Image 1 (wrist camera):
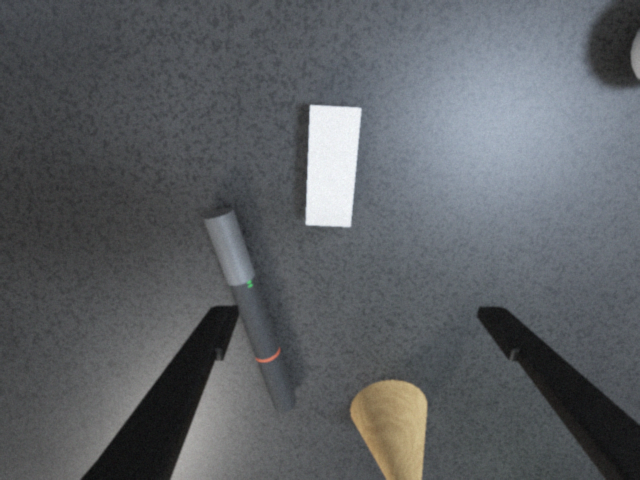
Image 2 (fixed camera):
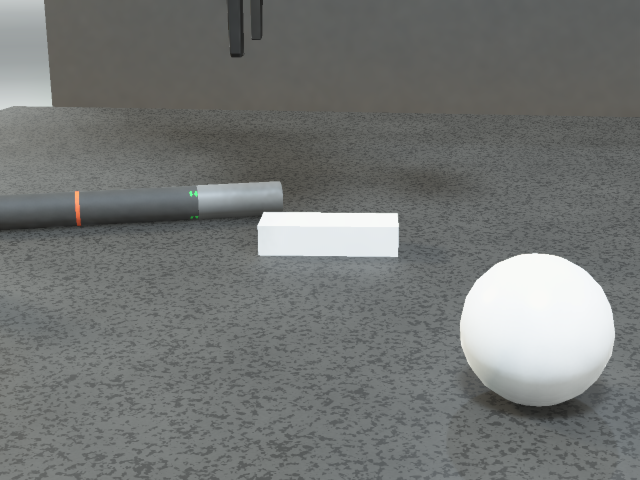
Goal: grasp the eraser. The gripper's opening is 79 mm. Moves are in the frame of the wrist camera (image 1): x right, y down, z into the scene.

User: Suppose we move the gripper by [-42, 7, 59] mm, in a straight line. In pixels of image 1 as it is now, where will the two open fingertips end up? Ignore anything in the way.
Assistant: [183, 300] and [340, 301]

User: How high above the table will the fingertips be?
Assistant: 33 mm

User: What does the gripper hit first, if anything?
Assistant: Nothing
